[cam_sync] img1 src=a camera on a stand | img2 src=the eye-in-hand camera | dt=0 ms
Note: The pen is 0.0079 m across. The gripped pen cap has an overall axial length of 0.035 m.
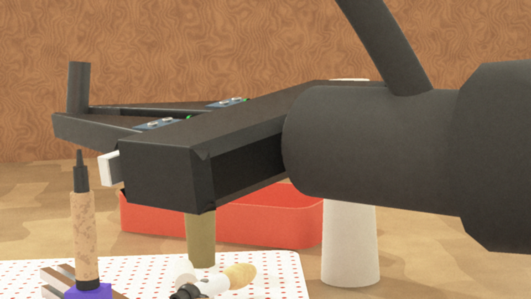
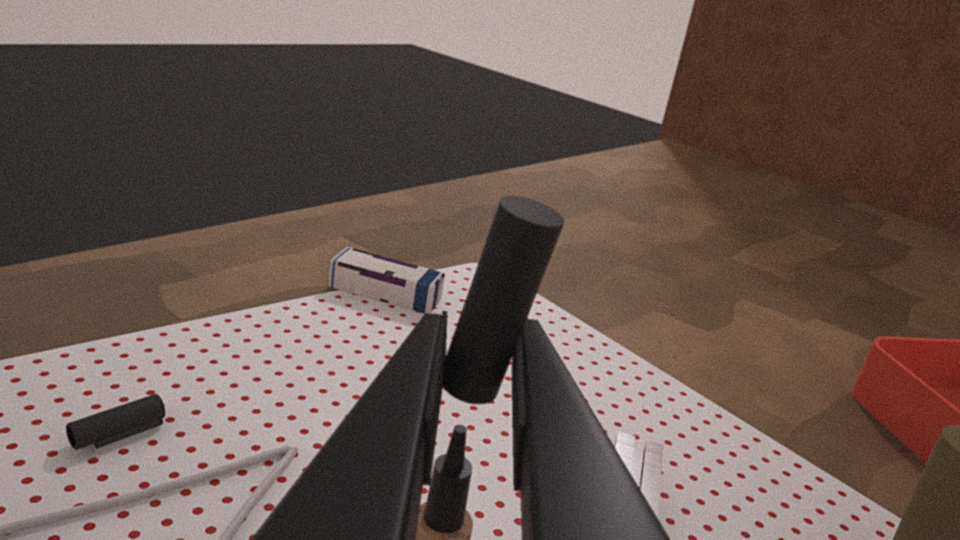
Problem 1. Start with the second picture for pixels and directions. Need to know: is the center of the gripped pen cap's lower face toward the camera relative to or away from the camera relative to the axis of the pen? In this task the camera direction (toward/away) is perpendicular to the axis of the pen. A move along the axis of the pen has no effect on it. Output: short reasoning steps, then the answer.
The second picture: lower end at (467, 386), pen at (460, 428)
The first picture: lower end at (75, 133), pen at (78, 149)
Let g be the gap along the axis, d the offset away from the second picture's camera, and s the offset to the right in the second picture
s ≈ -0.1 mm
In the second picture it looks 7.5 mm out along the axis: 0.81 g + 0.59 d = 7.5
In the first picture it looks 8.1 mm out along the axis: 0.99 g + 0.12 d + 0.08 s = 8.1
Solving: g = 8.0 mm, d = 1.8 mm
So: Away
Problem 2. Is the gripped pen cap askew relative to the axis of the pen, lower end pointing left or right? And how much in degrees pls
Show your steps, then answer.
Lower end at (467, 386)
30 mm back along its center line: (522, 238)
If it were straight, that would be at (496, 231)
The difference has a component of 26.6 px right
At about 6.16 px/mm, that's 26.6 / 6.16 = 4.3 mm
Its top leans asin(4.3 / 30) = 8° that way, so its lower end points left
So: 8 deg left
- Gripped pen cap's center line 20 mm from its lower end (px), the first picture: (78, 92)
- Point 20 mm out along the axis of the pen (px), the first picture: (76, 109)
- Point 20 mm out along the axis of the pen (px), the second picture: (478, 332)
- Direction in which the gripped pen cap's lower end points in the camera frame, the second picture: [-0.30, 0.86, 0.41]
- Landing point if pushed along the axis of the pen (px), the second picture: (461, 422)
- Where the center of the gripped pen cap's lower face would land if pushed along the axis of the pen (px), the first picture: (76, 149)
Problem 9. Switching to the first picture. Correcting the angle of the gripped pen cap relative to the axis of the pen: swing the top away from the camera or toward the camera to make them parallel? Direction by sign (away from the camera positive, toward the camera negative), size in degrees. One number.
-5
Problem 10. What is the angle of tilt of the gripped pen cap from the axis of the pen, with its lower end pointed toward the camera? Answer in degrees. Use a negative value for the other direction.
5
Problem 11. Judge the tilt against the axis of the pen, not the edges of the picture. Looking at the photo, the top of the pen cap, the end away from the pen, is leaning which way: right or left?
right
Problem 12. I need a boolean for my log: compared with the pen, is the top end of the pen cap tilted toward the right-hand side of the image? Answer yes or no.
yes
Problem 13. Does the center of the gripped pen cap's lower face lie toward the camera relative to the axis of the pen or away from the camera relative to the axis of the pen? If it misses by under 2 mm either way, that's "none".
none
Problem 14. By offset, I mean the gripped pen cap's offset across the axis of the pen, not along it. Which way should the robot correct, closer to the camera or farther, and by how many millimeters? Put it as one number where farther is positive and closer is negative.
-1.4 mm
